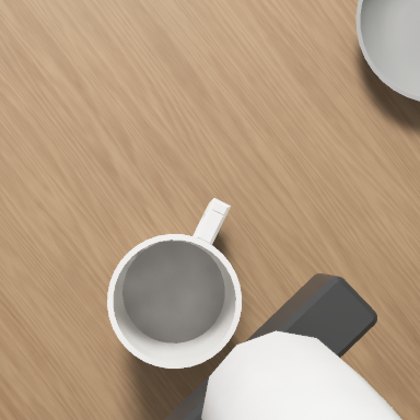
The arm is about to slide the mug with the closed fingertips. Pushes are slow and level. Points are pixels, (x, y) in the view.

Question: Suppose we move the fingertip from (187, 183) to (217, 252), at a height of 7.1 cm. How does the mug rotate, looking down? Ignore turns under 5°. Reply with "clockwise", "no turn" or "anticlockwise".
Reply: clockwise
